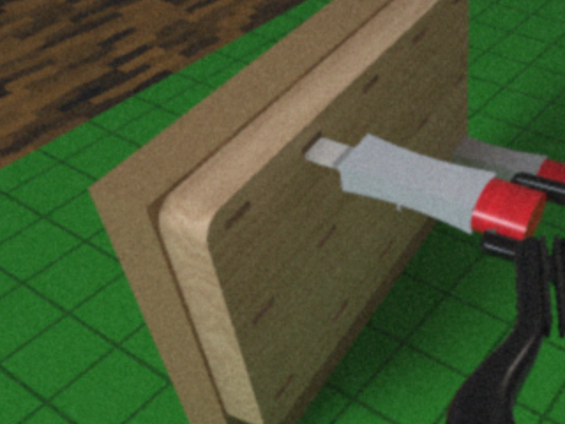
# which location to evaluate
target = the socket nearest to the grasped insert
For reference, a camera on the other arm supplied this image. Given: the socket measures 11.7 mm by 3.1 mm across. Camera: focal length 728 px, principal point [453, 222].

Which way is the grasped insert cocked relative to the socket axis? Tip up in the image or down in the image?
up
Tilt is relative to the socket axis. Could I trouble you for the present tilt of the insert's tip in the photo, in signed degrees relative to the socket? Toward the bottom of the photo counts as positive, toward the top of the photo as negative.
-2°
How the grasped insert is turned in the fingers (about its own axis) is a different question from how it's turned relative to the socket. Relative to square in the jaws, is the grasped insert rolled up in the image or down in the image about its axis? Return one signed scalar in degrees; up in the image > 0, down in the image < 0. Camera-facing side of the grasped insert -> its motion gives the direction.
+8
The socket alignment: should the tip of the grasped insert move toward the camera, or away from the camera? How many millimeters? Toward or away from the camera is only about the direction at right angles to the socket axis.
1.6 mm away
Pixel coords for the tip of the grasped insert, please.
[313, 148]
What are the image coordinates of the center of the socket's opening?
[312, 142]
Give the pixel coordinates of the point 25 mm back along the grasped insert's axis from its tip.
[380, 169]
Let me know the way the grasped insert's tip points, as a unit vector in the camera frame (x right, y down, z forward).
[-0.91, -0.30, 0.30]
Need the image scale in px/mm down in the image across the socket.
3.1
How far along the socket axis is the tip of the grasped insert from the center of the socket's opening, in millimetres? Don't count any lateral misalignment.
1.9 mm
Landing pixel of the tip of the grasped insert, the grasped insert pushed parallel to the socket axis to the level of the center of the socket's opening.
[308, 146]
